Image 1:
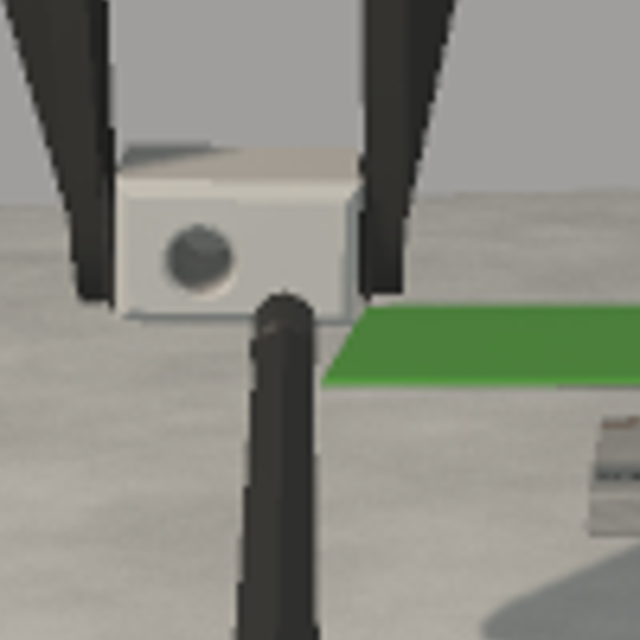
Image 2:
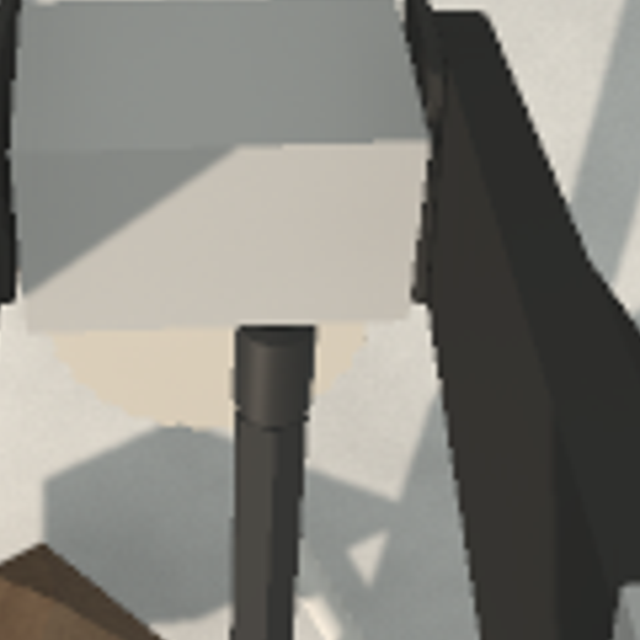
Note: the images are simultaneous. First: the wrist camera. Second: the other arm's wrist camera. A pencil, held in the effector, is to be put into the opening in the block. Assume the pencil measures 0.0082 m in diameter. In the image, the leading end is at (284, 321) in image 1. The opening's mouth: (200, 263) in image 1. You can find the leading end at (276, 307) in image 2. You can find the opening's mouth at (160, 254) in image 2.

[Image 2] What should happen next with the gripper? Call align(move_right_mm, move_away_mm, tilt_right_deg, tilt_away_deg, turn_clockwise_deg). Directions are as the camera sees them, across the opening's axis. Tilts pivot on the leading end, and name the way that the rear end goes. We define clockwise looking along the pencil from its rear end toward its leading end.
align(-11.0, -4.6, 0, 0, 0)
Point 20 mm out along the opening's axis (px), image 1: (193, 308)
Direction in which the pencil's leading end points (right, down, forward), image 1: [0.02, -0.48, 0.87]
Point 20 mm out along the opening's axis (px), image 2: (162, 397)
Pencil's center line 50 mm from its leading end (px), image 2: (262, 599)
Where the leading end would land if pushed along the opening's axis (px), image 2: (280, 220)
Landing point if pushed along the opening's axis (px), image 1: (284, 294)
